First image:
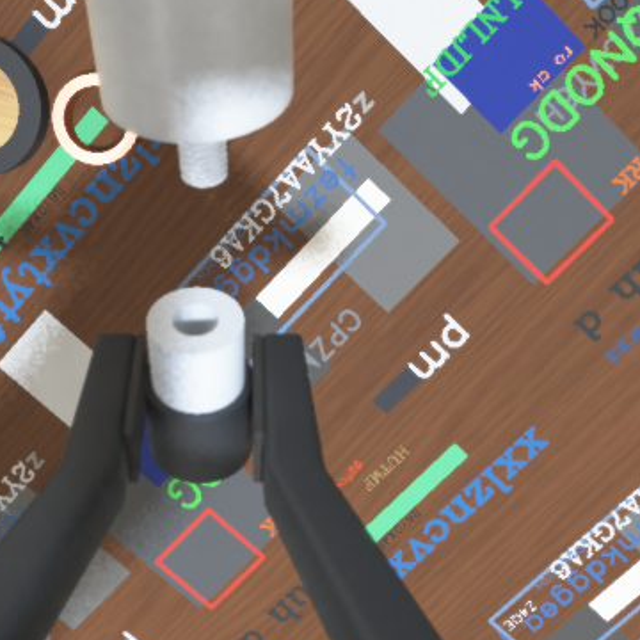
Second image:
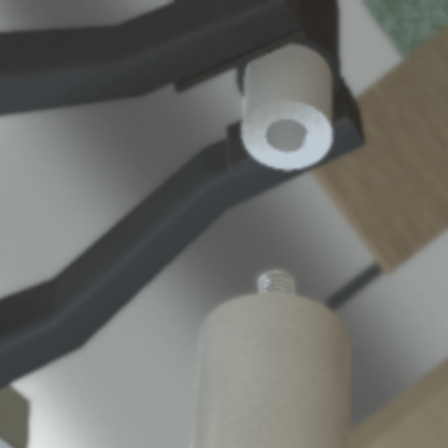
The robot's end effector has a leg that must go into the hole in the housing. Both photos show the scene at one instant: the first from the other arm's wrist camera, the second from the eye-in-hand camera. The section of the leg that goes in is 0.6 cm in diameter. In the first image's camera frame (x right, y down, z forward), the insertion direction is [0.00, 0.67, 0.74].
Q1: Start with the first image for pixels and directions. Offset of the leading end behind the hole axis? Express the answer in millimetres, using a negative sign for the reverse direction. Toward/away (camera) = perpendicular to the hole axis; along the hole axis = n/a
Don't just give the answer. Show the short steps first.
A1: The first image: leading end at (204, 174), hole at (195, 319)
The second image: leading end at (276, 282), hole at (287, 136)
Let g be the gap along the axis, d the offset away from the first image's camera, and s the offset to the right in the first image
s ≈ 2.1 mm
In the first image it looks 18.2 mm out along the axis: 0.73 g + 0.68 d - 0.01 s = 18.2
In the second image it looks 21.3 mm out along the axis: 0.69 g - 0.36 d + 0.62 s = 21.3
Solving: g = 27.5 mm, d = -2.8 mm
=> -2.8

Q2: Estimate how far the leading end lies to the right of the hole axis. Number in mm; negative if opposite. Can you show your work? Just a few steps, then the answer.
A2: Leading end at (204, 174), hole at (195, 319)
Gap along the axis ≈ 27.4 mm
Pushed straight in, it lands at (210, 331)
Its miss has a component of 14.5 px to the right
Scale that way ≈ 6.75 px/mm
Offset = 14.5 / 6.75 = 2.1 mm
=> 2.1
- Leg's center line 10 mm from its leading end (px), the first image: (198, 103)
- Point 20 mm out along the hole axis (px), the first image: (189, 210)
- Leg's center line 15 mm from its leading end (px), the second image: (273, 360)
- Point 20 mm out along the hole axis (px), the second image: (285, 231)
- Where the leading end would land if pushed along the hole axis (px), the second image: (279, 150)
